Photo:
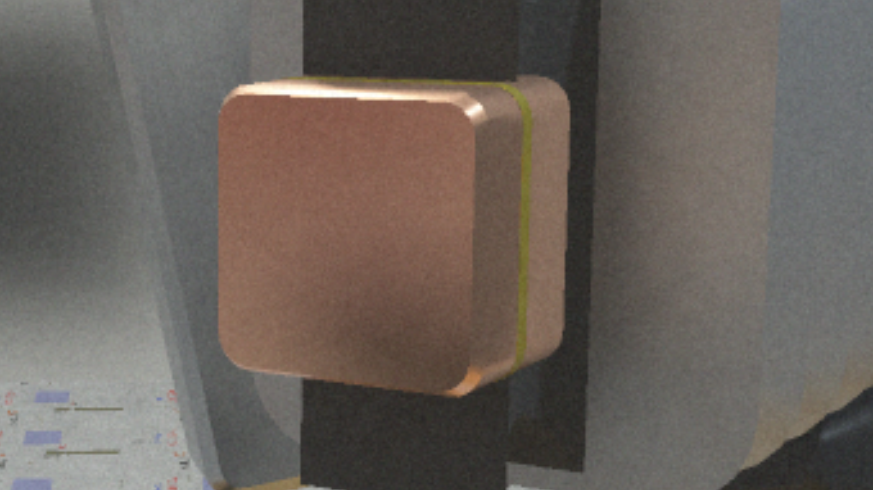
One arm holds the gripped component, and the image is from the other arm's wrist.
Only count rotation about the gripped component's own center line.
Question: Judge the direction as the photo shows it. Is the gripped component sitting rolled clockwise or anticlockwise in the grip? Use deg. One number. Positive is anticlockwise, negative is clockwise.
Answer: -14
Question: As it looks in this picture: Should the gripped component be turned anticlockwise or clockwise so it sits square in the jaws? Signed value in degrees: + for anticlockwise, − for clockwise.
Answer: 14
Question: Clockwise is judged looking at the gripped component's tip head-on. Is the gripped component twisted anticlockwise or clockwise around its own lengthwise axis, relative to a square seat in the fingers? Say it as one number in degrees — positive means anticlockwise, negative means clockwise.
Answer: -14
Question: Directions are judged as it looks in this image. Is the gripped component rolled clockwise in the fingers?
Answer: yes
